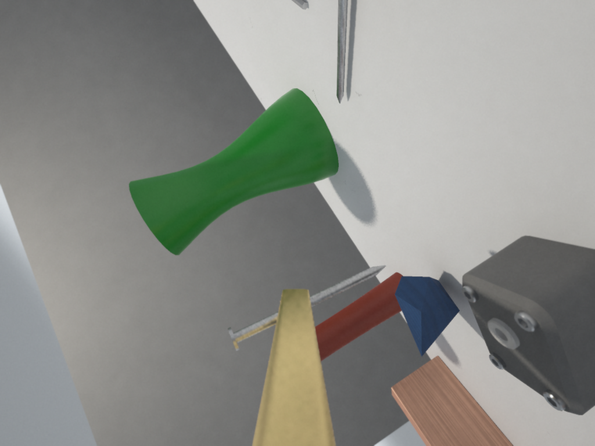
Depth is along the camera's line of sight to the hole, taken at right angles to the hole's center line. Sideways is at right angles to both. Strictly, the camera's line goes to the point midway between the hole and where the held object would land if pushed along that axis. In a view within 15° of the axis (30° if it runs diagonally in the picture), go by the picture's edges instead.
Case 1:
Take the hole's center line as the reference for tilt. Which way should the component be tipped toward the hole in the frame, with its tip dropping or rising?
rising
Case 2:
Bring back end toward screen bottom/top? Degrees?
Toward screen bottom, 4°
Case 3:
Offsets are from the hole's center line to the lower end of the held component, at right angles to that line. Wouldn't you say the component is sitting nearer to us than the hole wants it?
No
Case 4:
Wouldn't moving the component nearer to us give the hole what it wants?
Yes
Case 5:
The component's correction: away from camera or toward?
Toward the camera.
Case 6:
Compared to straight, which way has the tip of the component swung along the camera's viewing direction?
Away from the camera
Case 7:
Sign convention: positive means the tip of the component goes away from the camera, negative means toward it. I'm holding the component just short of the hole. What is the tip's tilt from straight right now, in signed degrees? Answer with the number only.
13
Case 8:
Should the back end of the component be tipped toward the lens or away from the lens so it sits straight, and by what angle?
Away from the lens, 13°
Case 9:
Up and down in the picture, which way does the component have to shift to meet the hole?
Down
